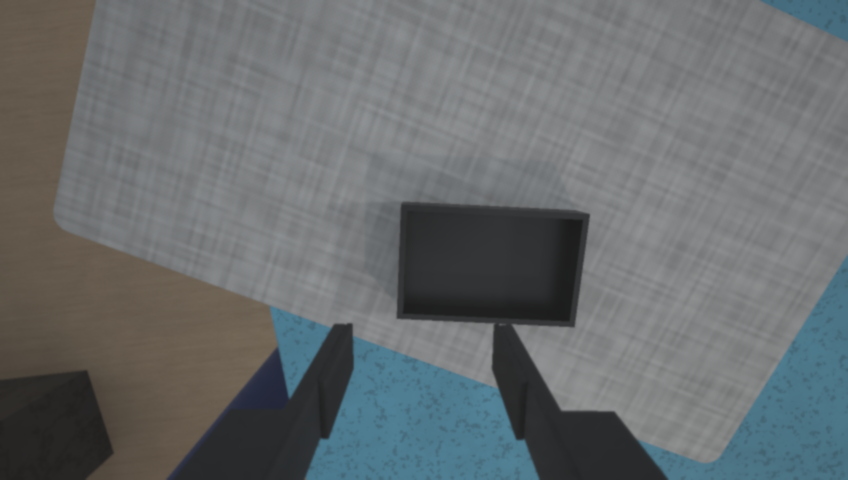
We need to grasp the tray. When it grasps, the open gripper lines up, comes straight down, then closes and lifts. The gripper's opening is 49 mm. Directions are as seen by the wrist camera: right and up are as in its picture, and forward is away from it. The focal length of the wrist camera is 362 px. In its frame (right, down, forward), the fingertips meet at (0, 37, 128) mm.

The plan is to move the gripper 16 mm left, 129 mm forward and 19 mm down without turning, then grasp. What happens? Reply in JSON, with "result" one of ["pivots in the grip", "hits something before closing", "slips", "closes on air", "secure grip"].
{"result": "hits something before closing"}

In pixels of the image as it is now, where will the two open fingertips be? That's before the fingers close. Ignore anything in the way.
(366, 318) and (435, 319)

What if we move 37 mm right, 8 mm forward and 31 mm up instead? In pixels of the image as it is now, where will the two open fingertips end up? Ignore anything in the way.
(455, 257) and (586, 257)
